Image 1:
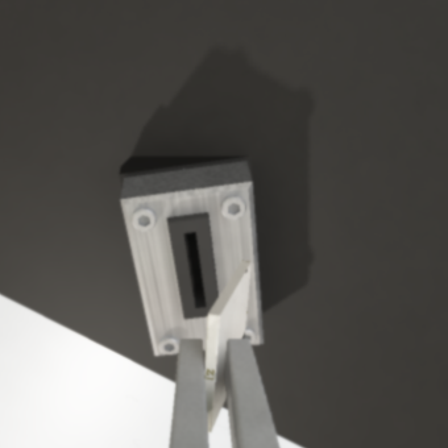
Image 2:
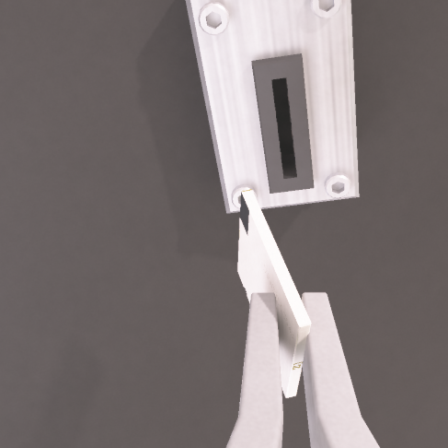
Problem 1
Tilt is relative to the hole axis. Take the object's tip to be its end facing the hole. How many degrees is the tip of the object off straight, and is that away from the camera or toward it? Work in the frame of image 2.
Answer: 15°, toward the camera
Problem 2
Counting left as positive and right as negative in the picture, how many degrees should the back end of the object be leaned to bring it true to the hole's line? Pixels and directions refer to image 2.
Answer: 16°
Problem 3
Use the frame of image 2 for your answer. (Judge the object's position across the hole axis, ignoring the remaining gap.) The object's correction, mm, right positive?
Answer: 10.2 mm
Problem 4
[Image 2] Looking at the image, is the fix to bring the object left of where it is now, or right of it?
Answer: The fix is to bring it right.
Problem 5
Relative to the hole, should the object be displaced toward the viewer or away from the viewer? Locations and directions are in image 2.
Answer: Toward the viewer
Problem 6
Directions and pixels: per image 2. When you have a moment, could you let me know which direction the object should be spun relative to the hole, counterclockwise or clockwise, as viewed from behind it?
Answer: Counterclockwise
